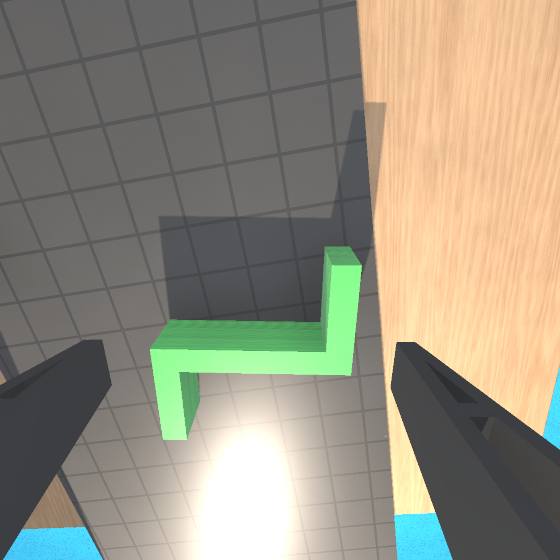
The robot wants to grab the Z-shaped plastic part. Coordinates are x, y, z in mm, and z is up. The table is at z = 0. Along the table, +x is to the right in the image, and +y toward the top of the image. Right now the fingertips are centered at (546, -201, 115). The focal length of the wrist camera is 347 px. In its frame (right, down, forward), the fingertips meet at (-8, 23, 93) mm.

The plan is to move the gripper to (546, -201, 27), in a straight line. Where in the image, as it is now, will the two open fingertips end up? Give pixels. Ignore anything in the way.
(191, 262) and (343, 262)

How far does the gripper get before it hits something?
About 82 mm
